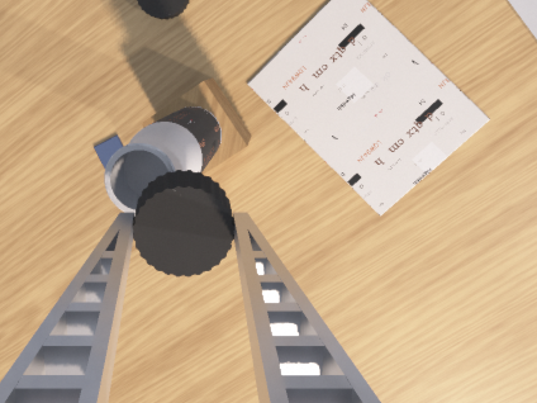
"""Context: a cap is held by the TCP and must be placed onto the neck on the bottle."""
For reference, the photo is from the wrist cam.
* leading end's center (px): [183, 213]
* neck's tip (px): [139, 180]
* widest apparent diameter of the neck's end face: 72 px
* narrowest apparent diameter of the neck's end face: 68 px
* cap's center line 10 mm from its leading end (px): [183, 228]
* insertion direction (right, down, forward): [0.17, -0.12, 0.98]
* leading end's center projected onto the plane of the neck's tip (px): [185, 210]
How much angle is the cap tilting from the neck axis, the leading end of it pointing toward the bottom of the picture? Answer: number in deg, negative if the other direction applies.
-12
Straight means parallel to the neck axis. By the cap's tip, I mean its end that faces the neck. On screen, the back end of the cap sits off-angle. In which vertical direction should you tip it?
Up
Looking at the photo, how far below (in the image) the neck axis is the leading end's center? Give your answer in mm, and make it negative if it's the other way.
9.8
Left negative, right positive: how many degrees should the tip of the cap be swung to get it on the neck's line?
10°
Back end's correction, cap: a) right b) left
b
